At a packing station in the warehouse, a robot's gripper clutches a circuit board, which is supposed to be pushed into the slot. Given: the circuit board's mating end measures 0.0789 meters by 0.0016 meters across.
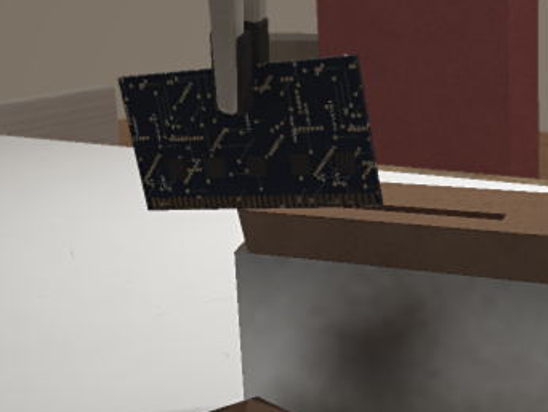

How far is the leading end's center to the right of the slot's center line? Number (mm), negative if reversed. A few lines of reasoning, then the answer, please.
Leading end at [258, 208], slot at [380, 207]
Gap along the axis ≈ 20.1 mm
Pushed straight in, it lands at [273, 268]
Its miss has a component of 117.3 px to the left
Scale that way ≈ 3.33 px/mm
Offset = 117.3 / 3.33 = 35.2 mm
Answer: -35.2
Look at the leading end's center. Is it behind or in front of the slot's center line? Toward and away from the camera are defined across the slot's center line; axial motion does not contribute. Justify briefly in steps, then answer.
Leading end at [258, 208], slot at [380, 207]
Gap along the axis ≈ 20.1 mm
Pushed straight in, it lands at [273, 268]
Its miss has a component of 37.1 px toward the viewer
Scale that way ≈ 1.61 px/mm
Offset = 37.1 / 1.61 = 23.0 mm
Answer: in front
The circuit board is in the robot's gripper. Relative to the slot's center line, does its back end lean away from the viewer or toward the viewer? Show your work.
Leading end at [258, 208]
20 mm back along its center line: [244, 140]
If it were straight, that would be at [243, 144]
The difference has a component of 5.8 px away from the viewer
At about 1.44 px/mm, that's 5.8 / 1.44 = 4.0 mm
Its back end leans asin(4.0 / 20) = 12° that way, so its leading end points toward the viewer
Answer: away
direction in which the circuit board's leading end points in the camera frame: [0.17, 0.95, 0.25]
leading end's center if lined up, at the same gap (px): [369, 149]
